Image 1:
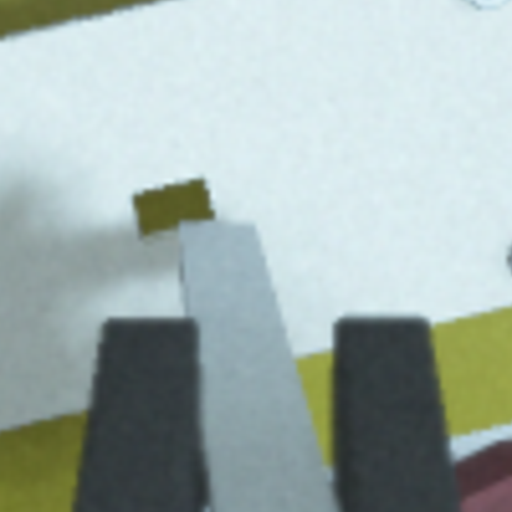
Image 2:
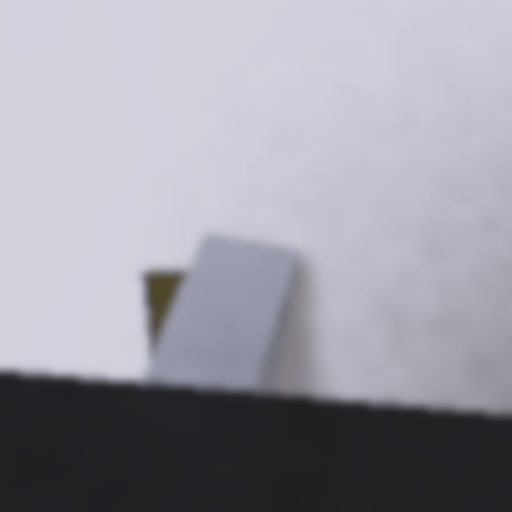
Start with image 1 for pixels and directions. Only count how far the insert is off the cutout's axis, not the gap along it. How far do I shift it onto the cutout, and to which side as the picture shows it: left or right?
3.9 mm to the left

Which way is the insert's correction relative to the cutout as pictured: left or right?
Left

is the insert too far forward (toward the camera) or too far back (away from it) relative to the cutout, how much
too far back, 3.1 mm

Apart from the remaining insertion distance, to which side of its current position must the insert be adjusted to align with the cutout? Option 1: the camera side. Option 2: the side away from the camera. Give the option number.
1

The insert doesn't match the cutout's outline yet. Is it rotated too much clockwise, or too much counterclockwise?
It's rotated too much clockwise.

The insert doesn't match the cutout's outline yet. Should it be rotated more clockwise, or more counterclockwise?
It should be rotated more counterclockwise.

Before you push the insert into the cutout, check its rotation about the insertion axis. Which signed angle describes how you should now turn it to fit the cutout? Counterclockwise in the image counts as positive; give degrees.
+13°

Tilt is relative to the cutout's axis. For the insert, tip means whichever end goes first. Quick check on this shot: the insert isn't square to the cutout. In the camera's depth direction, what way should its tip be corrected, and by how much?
Toward the camera, 3°
